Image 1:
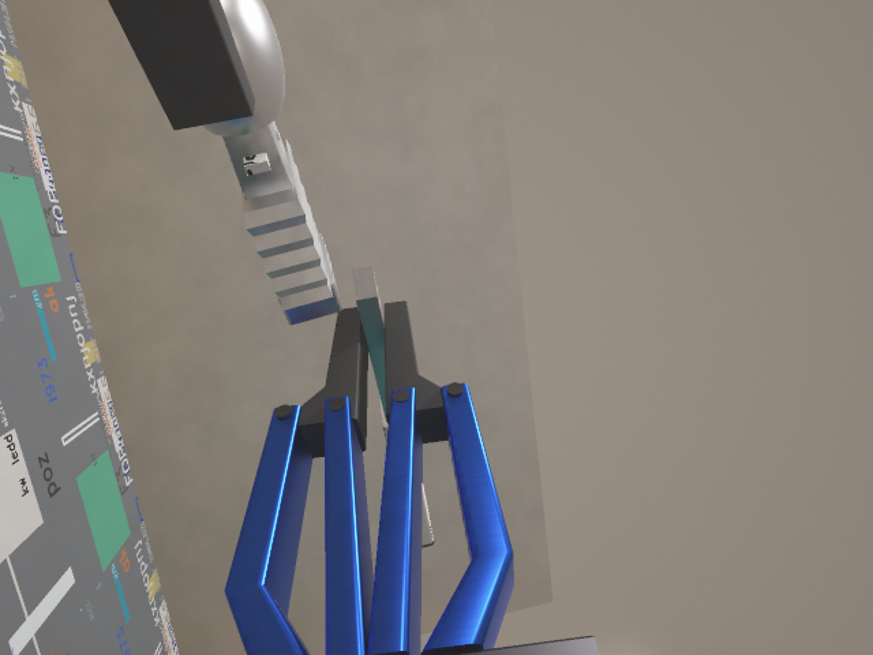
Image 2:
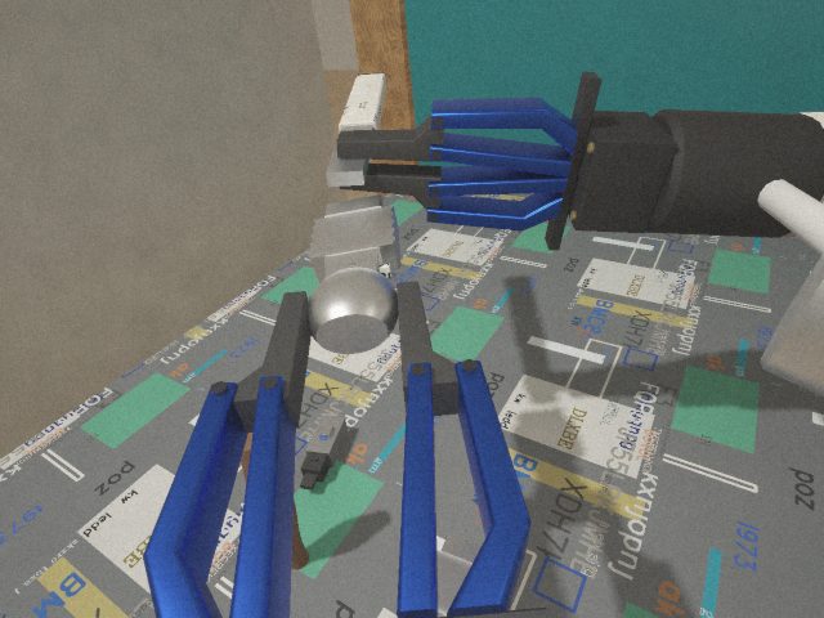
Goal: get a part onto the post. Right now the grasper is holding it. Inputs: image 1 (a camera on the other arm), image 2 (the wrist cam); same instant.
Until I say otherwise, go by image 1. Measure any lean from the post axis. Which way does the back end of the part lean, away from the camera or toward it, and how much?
Toward the camera, 4 degrees.

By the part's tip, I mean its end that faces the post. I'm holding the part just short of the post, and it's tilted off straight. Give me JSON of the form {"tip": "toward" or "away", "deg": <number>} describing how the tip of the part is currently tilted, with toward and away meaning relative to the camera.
{"tip": "away", "deg": 4}
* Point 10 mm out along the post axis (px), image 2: (342, 188)

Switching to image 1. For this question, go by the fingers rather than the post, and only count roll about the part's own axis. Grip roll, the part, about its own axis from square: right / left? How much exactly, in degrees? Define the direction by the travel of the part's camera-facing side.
Right, 6°
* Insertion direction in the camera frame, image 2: [0.01, -0.63, 0.78]
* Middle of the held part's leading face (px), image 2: (357, 214)

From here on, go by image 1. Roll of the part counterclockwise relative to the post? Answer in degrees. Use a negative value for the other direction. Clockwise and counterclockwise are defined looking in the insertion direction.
6

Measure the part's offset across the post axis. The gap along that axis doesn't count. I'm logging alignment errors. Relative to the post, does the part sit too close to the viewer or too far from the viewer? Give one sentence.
It sits too close to the viewer.

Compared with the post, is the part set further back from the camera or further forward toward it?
Further forward
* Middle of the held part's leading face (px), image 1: (310, 291)
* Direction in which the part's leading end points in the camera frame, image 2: [-0.06, -0.64, 0.76]

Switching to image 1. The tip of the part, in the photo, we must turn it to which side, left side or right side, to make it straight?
left

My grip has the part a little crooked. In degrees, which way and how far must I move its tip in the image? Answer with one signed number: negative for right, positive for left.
2°
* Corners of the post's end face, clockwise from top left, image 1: (352, 269), (372, 265), (377, 296), (355, 300)
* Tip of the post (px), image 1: (364, 282)
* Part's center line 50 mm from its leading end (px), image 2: (354, 276)
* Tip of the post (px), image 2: (345, 178)
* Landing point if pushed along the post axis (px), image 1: (313, 298)
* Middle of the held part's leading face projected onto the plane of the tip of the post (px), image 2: (358, 210)
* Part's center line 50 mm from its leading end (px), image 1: (254, 141)

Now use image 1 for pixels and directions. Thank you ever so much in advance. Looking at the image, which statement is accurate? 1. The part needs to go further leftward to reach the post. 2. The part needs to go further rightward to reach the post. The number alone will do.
2
